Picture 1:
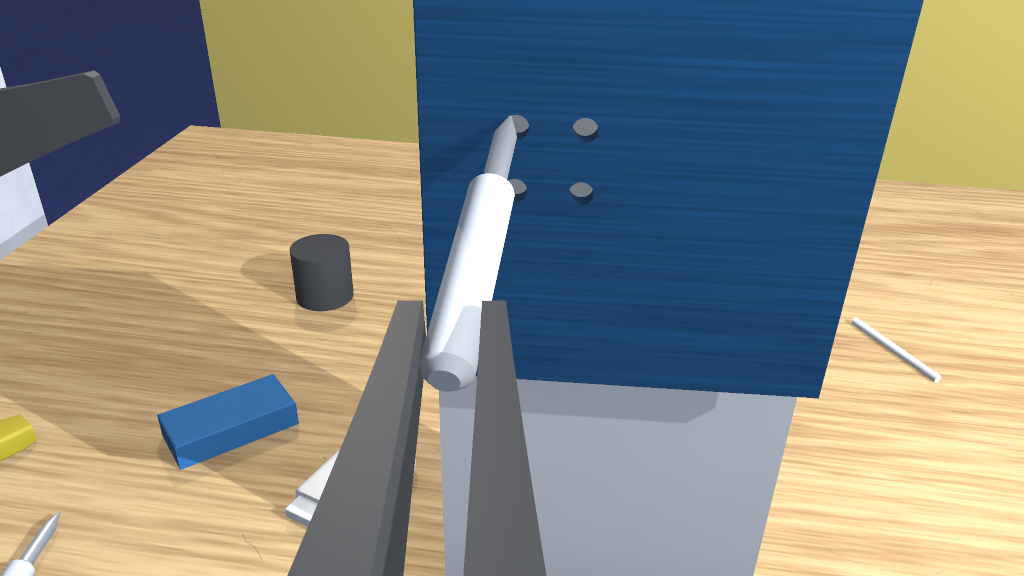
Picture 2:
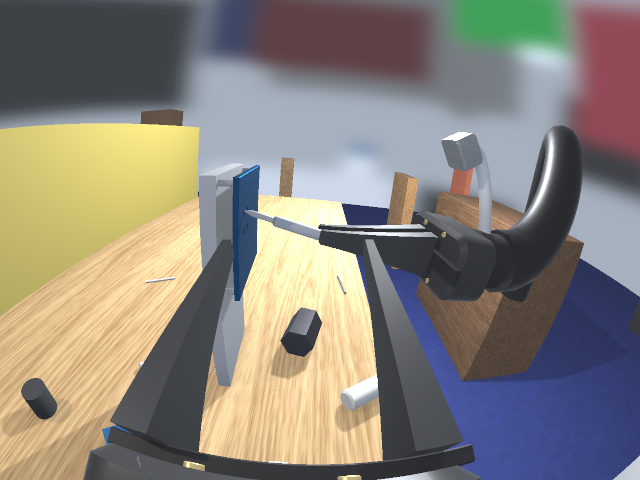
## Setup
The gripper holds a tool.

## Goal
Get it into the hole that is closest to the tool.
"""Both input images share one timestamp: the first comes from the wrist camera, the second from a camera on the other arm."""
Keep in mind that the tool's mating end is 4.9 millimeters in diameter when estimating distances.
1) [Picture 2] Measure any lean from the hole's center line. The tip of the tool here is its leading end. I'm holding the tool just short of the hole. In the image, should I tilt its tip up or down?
Down
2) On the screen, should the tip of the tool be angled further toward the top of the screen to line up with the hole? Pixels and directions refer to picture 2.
No
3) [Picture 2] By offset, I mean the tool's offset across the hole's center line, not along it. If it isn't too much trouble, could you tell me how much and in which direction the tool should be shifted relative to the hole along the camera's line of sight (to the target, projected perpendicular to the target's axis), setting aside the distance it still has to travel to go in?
1.9 mm away from the camera
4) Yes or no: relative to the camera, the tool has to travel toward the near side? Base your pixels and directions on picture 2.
No
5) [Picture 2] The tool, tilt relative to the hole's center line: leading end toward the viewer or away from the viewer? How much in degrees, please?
Toward, 1°
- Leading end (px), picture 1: (510, 116)
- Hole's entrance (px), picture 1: (516, 127)
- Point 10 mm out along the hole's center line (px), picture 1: (512, 144)
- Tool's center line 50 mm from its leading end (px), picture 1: (471, 272)
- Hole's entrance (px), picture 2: (244, 213)
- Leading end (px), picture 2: (244, 210)
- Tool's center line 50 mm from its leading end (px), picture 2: (302, 229)
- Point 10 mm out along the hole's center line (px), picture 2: (256, 214)
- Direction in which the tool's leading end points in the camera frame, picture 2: [-0.95, -0.30, -0.11]
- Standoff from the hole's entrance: 0.2 mm
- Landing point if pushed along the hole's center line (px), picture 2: (243, 210)
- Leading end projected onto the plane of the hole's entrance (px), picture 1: (510, 116)
